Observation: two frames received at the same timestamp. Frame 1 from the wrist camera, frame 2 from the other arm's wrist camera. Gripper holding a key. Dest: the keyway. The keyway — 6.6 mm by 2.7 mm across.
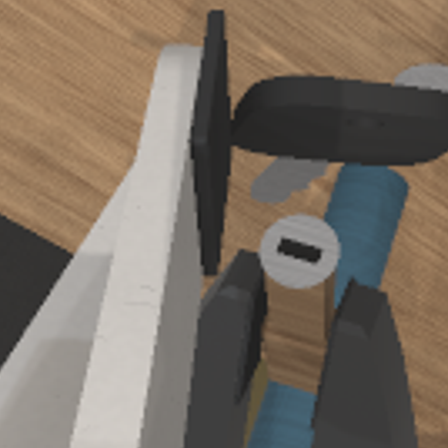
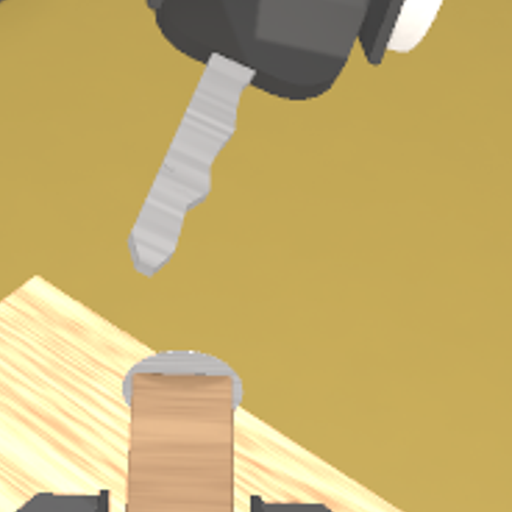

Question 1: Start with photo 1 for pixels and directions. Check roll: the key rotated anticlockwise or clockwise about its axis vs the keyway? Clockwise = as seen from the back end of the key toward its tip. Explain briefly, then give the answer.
Across its tip, its midline runs from (262, 195) to (274, 196)
Matched to the keyway, that would run from (262, 193) to (274, 198)
So it's rolled about 17° anticlockwise
Final answer: anticlockwise

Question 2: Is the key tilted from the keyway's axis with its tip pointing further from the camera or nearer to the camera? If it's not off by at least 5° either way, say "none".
further

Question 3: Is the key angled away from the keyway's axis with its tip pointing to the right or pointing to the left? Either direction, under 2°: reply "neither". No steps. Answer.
left

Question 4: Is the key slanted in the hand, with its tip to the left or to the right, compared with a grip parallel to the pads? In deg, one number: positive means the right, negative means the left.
-14

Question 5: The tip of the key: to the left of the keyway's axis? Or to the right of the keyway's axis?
left

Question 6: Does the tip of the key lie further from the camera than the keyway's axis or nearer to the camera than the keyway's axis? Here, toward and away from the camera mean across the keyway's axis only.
further

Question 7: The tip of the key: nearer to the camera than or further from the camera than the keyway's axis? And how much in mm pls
1.6 mm further
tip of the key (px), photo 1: (268, 195)
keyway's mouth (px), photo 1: (299, 250)
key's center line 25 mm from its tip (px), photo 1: (310, 158)
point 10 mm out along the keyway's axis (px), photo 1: (298, 224)
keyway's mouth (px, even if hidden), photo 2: (182, 391)
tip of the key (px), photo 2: (145, 269)
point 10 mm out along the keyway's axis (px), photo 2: (183, 318)
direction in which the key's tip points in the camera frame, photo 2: [-0.38, 0.75, -0.54]
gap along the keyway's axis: 17.0 mm
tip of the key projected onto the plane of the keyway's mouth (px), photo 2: (139, 389)
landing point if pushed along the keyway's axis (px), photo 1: (272, 243)

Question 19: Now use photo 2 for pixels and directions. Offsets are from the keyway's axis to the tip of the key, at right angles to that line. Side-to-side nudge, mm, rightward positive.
4.3 mm
